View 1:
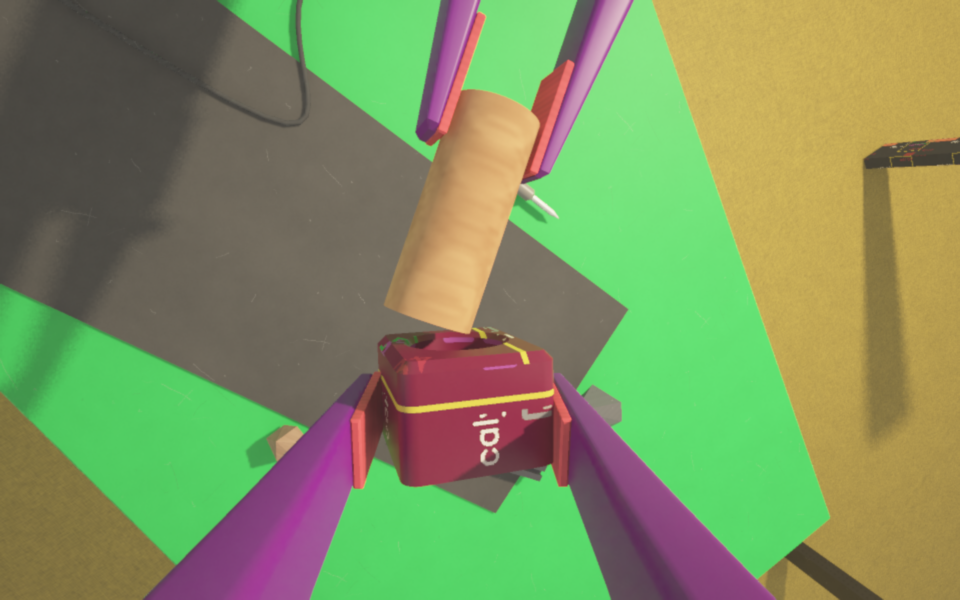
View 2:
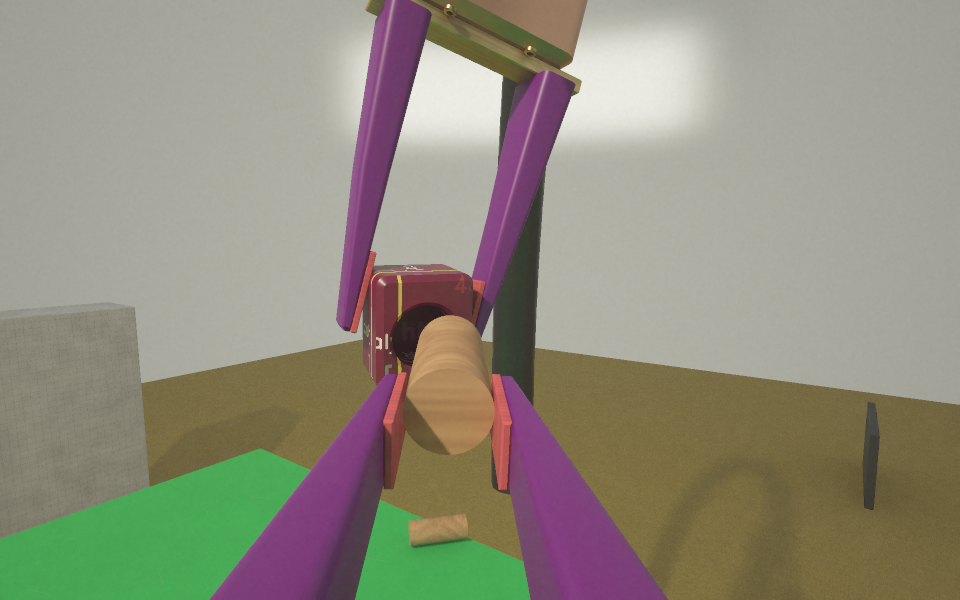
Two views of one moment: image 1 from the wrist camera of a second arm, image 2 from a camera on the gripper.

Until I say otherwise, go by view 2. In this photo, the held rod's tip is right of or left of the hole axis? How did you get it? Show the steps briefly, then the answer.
Tip at x=450, y=346, hole at x=426, y=338
Gap along the axis ≈ 5.6 mm
Pushed straight in, it lands at x=444, y=342
Its miss has a component of 18.8 px right
Scale that way ≈ 2.68 px/mm
Offset = 18.8 / 2.68 = 7.0 mm
Answer: Right

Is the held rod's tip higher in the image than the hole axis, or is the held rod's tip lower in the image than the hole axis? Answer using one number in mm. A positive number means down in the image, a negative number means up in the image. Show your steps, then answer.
Tip at x=450, y=346, hole at x=426, y=338
Gap along the axis ≈ 5.6 mm
Pushed straight in, it lands at x=444, y=342
Its miss has a component of 5.9 px down in the image
Scale that way ≈ 2.68 px/mm
Offset = 5.9 / 2.68 = 2.2 mm
Answer: 2.2

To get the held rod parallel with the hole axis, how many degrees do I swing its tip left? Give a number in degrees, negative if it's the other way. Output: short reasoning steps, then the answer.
Tip at x=450, y=346
50 mm back along its center line: x=448, y=404
If it were straight, that would be at x=517, y=402
The difference has a component of 64.2 px left
At about 3.61 px/mm, that's 64.2 / 3.61 = 17.8 mm
Its tail end leans asin(17.8 / 50) = 21° that way, so its tip points right
Answer: 21
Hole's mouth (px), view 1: x=456, y=340
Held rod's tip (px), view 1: x=426, y=319
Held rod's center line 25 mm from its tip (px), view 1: x=458, y=224
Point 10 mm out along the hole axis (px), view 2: x=435, y=346
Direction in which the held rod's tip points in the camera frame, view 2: [-0.05, -0.20, 0.98]
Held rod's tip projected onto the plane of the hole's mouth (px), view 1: x=427, y=341
